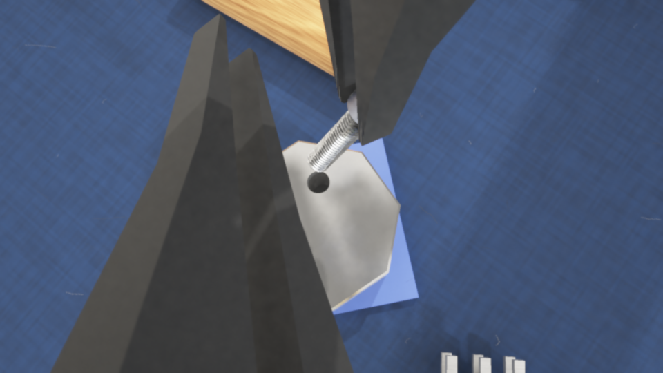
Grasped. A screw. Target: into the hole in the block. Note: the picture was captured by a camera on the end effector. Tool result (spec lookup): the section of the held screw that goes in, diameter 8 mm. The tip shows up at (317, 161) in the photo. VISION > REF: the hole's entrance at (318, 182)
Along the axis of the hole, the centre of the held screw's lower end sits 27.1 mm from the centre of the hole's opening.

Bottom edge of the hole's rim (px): (318, 193)
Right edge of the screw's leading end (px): (328, 164)
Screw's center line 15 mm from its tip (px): (338, 140)
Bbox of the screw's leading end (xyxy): [307, 151, 328, 172]
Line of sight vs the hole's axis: 14 degrees
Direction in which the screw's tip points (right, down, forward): [-0.44, 0.40, 0.81]
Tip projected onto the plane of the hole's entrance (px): (323, 180)
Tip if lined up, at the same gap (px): (311, 163)
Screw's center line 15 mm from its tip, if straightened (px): (313, 148)

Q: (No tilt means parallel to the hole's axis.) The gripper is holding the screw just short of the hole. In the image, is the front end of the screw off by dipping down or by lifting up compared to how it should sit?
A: down

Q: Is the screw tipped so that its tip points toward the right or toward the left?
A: Its tip points toward the left.

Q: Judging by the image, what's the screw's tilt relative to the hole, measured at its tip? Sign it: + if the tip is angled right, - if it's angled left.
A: -29°
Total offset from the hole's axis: 2 mm
